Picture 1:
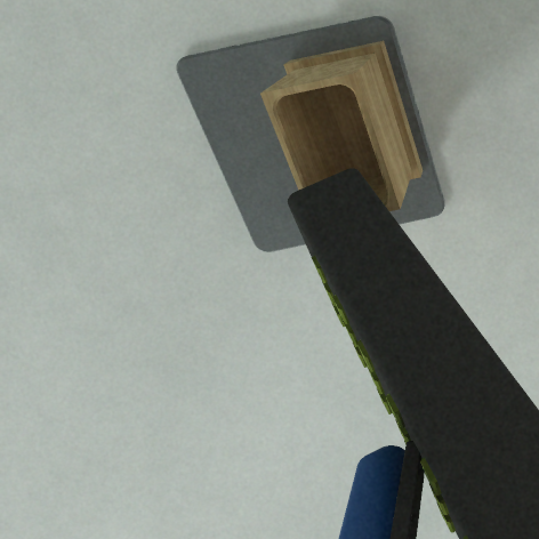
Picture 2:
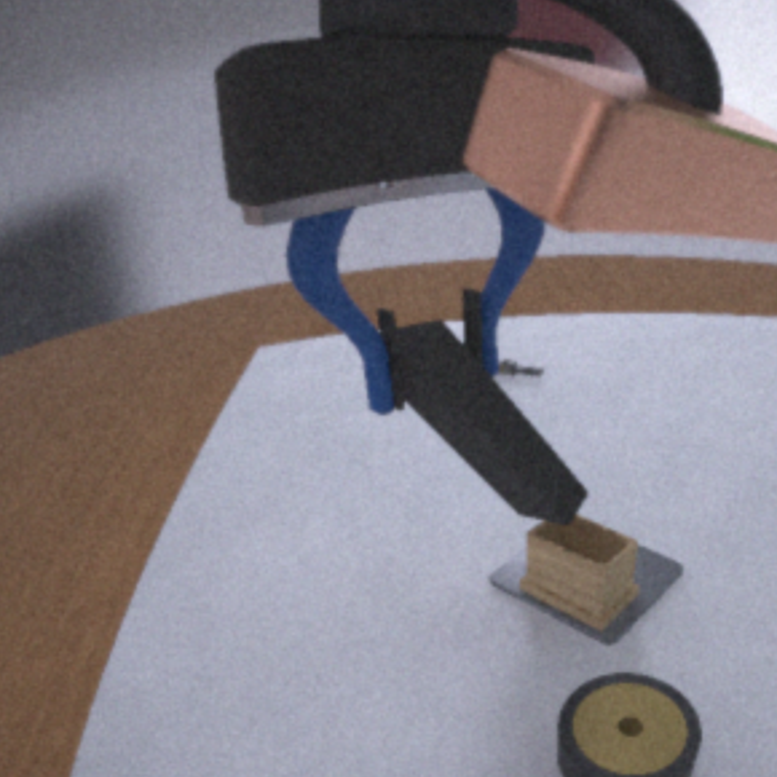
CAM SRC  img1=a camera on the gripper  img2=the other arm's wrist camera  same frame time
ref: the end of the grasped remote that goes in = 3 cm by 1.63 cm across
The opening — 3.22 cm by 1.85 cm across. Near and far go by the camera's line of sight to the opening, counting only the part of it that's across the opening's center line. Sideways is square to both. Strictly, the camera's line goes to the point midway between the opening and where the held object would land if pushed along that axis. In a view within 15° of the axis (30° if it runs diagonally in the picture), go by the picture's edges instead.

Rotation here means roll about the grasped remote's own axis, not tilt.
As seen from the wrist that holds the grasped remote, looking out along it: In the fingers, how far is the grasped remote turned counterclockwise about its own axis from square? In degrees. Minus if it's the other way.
6

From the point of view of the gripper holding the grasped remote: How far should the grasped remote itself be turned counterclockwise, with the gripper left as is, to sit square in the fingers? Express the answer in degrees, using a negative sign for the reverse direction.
-6

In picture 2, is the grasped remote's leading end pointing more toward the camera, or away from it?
Away

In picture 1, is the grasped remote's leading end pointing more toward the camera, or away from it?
Away

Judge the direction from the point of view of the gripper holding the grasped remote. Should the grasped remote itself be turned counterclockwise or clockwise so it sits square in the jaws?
Clockwise
